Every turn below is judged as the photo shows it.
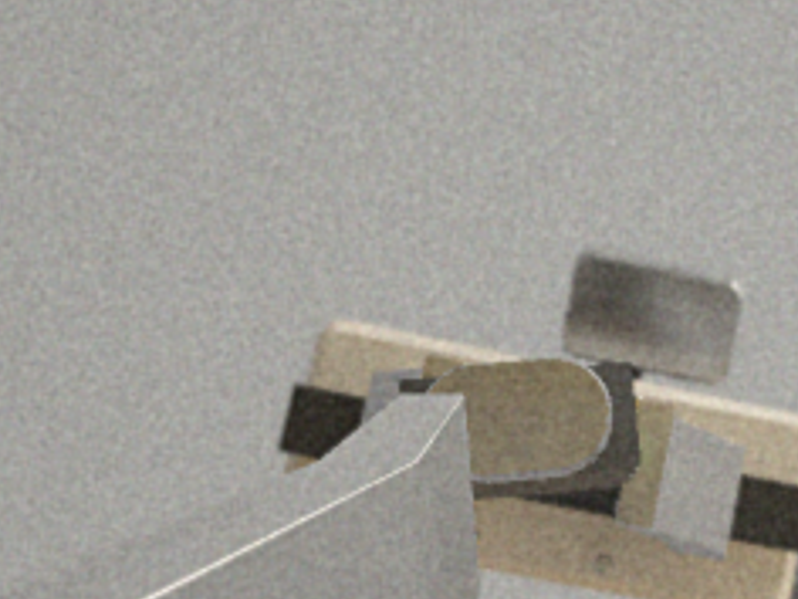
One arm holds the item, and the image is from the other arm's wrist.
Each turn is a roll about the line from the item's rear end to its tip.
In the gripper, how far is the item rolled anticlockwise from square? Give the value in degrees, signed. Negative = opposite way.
+16.7
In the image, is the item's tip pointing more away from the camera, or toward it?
Toward
